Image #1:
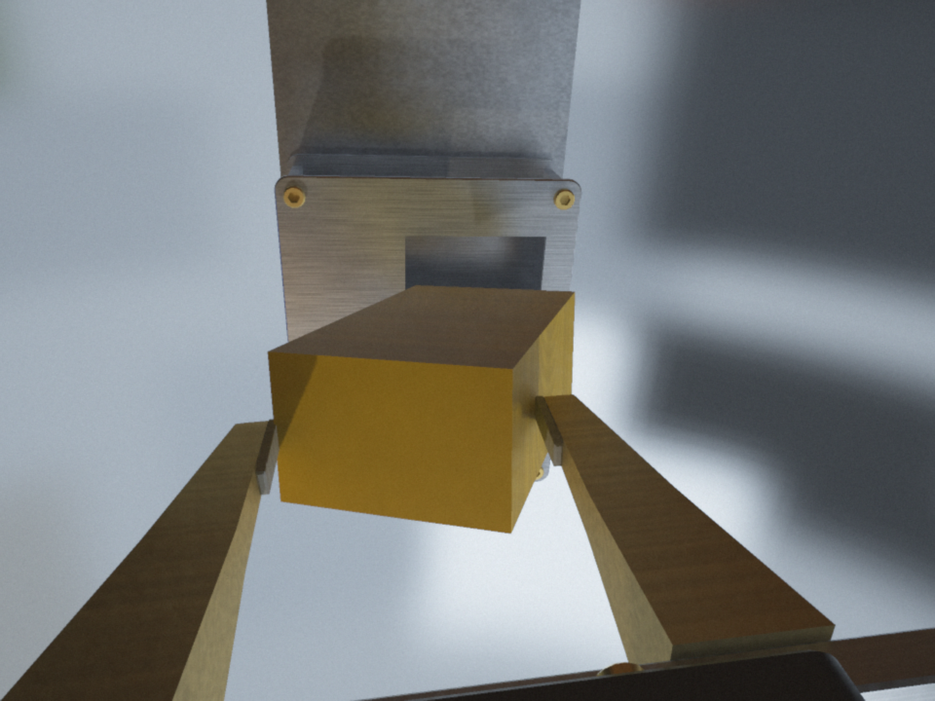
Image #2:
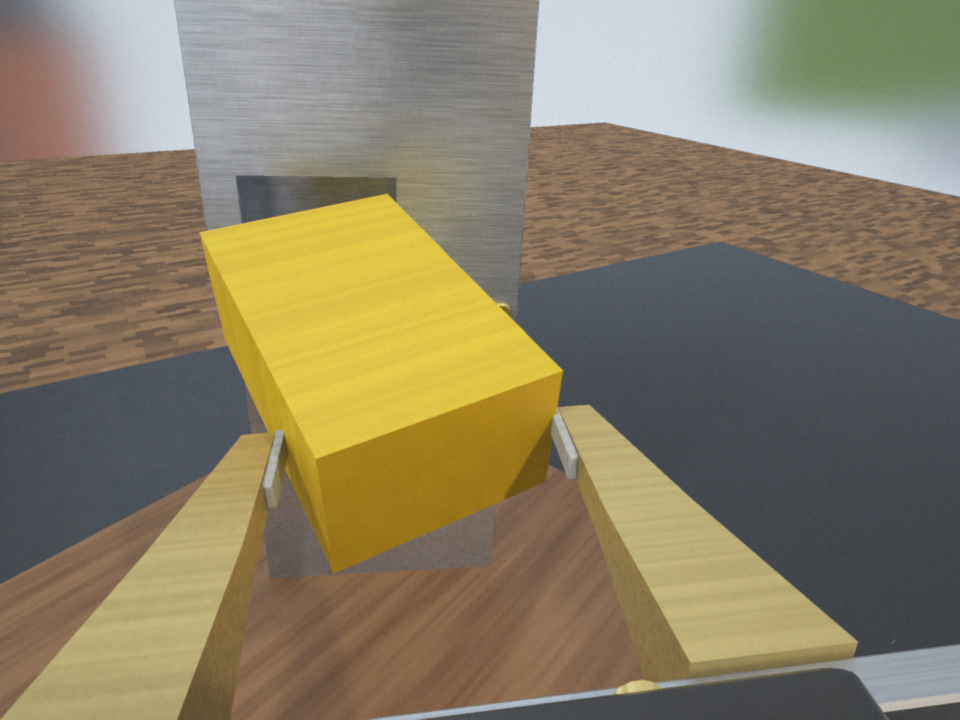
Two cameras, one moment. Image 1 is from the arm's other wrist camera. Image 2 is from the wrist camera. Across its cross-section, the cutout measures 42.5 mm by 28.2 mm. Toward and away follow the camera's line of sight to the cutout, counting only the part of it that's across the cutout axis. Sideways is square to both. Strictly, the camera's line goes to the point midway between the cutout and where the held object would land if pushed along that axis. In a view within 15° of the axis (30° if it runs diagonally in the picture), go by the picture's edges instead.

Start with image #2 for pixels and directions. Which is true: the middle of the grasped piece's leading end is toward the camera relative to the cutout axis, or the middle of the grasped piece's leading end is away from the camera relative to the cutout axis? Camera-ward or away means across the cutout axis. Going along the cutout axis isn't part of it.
Toward

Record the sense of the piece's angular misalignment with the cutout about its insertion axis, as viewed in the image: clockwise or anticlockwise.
anticlockwise

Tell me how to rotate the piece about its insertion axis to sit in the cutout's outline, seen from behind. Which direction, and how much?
Clockwise, 4 degrees

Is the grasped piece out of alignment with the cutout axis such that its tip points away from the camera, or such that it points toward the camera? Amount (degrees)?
Toward, 3 deg

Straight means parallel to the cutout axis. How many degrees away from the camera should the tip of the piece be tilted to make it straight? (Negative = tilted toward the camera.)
3°

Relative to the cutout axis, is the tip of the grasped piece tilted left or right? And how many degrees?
Left, 26 deg

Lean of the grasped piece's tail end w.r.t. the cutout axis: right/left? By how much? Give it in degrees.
Right, 26 deg
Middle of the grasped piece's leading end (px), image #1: (492, 340)
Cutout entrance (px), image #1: (474, 280)
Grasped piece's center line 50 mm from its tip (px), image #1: (428, 401)
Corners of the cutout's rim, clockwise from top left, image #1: (405, 236), (546, 236), (538, 321), (405, 323)
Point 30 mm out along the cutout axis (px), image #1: (488, 321)
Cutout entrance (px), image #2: (320, 227)
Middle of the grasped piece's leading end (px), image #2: (306, 266)
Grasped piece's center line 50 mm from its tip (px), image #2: (396, 398)
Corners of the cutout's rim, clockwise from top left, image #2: (235, 175), (396, 177), (397, 275), (247, 275)
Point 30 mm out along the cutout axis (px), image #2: (309, 263)
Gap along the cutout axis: 38 mm
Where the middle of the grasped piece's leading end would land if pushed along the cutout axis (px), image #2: (319, 220)
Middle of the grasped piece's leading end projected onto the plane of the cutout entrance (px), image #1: (474, 286)

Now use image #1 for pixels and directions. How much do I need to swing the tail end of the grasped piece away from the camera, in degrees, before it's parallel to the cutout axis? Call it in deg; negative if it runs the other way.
+19

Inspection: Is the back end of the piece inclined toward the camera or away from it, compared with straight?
The back end is inclined 19° toward the camera.
